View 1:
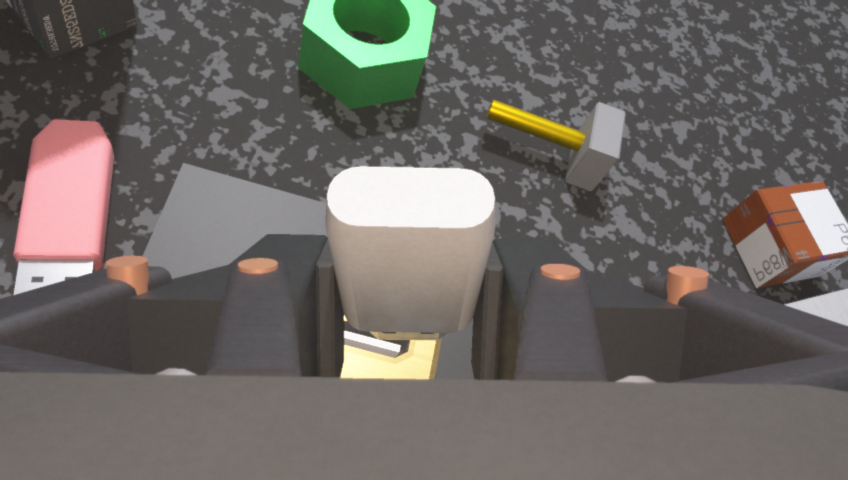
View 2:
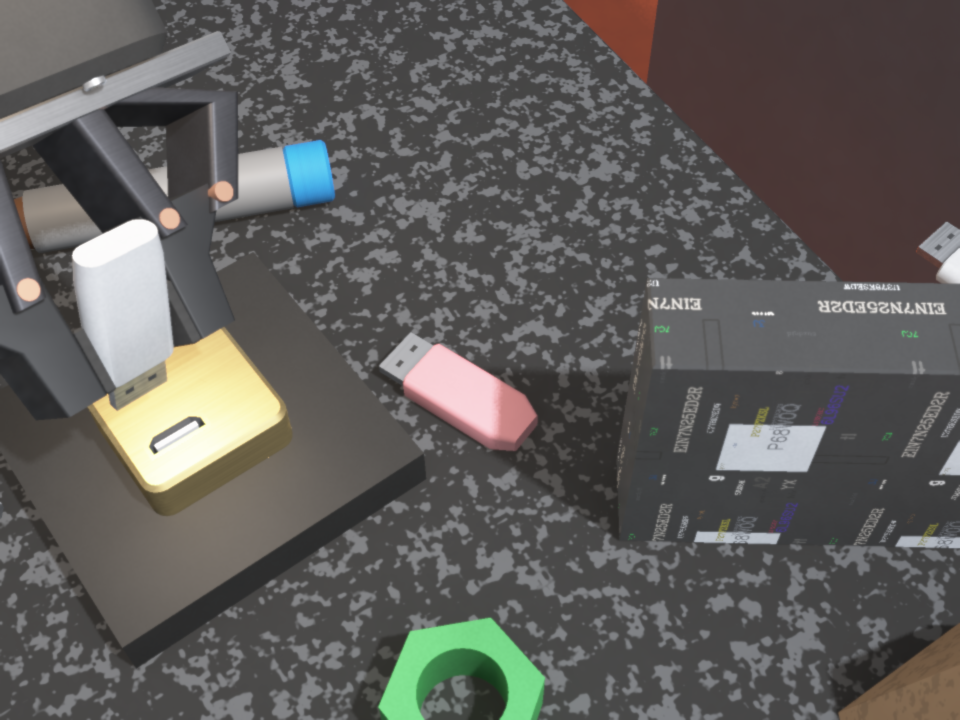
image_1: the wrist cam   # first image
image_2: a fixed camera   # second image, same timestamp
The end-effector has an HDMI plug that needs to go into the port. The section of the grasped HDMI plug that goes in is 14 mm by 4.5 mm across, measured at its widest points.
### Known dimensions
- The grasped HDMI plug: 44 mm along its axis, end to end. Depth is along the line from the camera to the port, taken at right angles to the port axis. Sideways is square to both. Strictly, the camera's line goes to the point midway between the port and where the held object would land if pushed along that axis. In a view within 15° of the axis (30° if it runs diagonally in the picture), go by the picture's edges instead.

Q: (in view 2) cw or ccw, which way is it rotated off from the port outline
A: ccw

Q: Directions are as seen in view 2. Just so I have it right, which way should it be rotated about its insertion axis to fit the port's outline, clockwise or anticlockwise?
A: Clockwise

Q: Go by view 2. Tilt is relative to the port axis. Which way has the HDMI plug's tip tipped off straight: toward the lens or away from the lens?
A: Toward the lens, by 6.4°.

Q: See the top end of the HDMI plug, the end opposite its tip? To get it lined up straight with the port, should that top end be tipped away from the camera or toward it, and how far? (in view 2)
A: Toward the camera, 6.4 degrees.

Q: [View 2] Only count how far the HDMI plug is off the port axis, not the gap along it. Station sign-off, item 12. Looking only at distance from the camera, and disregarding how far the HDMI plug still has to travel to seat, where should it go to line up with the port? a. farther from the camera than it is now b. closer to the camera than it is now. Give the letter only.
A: b

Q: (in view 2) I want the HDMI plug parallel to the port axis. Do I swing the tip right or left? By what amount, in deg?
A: Right, 10.1°

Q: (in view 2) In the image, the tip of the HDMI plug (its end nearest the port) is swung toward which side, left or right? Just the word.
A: left

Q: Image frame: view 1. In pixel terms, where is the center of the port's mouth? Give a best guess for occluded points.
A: (372, 339)

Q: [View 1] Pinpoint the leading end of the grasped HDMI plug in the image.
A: (408, 327)

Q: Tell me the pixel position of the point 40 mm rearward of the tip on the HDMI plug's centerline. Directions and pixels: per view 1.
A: (410, 214)

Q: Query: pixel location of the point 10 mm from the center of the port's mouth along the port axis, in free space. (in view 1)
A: (381, 320)

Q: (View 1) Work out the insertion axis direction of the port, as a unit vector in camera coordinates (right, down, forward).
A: [-0.23, 0.46, 0.86]

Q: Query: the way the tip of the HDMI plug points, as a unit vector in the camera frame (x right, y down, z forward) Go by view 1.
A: [-0.03, 0.44, 0.90]

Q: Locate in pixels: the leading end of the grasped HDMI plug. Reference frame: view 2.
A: (136, 391)

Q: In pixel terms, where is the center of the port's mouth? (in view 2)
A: (175, 433)

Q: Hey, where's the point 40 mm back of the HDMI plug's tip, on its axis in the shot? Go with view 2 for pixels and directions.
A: (117, 258)

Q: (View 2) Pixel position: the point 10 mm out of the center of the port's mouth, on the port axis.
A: (166, 410)

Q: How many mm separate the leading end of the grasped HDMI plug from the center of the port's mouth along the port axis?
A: 17.8 mm

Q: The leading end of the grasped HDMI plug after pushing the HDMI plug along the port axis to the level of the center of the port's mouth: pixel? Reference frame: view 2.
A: (154, 432)

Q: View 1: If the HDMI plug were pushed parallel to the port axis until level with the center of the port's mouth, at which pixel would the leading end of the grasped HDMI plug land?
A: (388, 361)

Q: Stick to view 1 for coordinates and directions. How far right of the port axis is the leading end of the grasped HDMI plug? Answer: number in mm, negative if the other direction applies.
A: 4.6

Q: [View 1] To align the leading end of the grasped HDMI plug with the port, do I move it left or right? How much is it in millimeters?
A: Left, 4.6 mm

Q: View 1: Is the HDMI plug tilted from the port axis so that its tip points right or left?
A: Right

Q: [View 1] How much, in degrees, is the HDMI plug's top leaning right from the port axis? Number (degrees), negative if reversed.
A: -9.7
